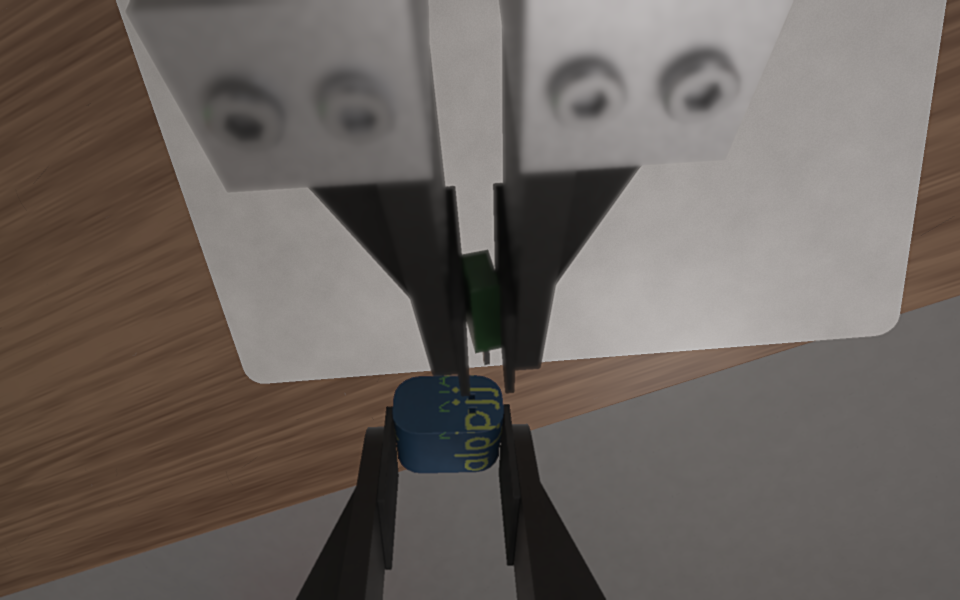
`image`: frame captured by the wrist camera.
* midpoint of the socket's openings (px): (472, 403)
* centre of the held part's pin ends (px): (484, 354)
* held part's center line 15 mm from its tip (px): (481, 300)
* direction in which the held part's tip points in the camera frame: [0.04, 0.65, 0.76]
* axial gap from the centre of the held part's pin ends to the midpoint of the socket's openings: 22.5 mm
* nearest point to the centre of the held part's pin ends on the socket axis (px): (474, 332)
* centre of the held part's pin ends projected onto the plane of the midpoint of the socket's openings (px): (480, 425)
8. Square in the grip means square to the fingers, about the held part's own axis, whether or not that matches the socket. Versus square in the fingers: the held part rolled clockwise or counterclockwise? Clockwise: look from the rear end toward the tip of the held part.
counterclockwise
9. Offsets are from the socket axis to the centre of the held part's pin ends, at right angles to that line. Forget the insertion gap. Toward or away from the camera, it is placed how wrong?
Too much toward the camera
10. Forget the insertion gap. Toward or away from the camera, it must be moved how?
Away from the camera
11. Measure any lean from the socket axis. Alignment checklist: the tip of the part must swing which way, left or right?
left
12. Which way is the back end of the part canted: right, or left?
It's canted left.
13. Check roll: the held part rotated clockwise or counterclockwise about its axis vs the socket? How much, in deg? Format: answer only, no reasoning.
10 deg counterclockwise
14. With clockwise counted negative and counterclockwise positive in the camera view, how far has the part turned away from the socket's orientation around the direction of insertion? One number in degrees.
+10°
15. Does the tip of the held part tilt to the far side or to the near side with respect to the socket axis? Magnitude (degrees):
5 deg to the far side
